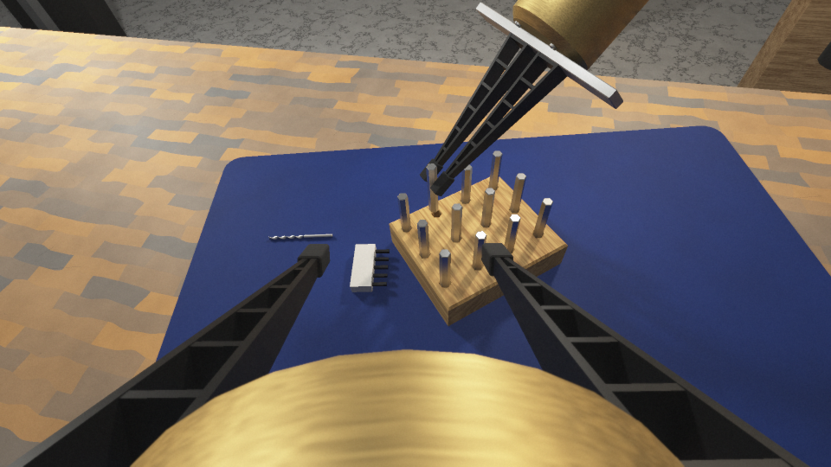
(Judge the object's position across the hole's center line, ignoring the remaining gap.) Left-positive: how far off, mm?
2.2 mm

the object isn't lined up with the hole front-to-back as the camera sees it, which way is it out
forward, toward the camera
